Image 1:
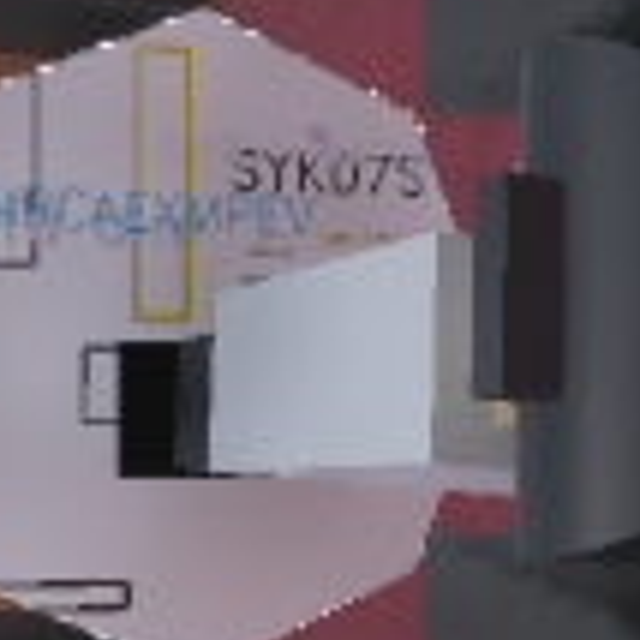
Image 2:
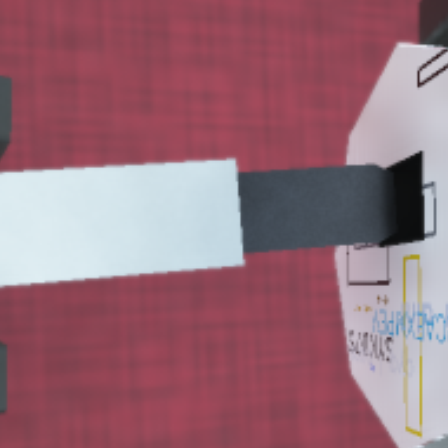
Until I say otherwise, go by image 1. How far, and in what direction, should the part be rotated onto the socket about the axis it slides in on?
5 degrees counterclockwise
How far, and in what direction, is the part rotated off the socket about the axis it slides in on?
5 degrees clockwise
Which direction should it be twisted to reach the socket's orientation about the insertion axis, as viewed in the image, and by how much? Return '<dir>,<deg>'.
counterclockwise,5
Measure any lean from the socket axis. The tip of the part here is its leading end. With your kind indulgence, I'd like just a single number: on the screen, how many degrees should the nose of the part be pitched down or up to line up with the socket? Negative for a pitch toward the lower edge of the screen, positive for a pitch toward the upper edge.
+5°
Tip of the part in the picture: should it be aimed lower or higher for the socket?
higher
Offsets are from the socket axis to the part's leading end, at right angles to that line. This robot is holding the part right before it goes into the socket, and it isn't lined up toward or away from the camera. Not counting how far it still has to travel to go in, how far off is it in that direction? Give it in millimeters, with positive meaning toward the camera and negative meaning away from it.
-2.4 mm
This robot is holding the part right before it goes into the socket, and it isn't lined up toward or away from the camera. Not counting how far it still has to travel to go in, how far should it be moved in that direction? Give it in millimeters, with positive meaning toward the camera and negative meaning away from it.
+2.4 mm
